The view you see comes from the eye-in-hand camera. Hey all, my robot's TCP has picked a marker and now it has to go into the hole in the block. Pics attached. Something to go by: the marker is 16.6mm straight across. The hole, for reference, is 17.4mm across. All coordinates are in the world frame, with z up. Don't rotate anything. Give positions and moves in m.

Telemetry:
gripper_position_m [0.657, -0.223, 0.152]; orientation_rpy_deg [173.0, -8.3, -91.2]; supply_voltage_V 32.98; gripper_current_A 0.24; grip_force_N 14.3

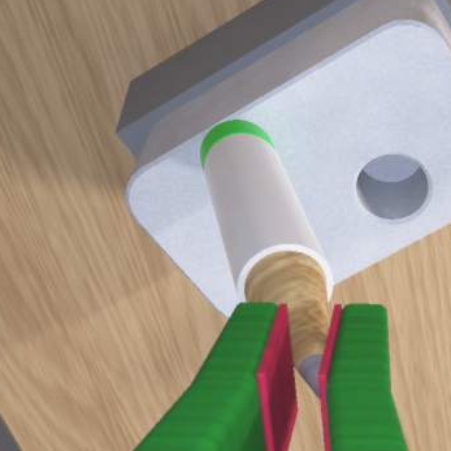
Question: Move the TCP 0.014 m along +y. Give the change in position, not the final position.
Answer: [0.000, 0.014, 0.000]
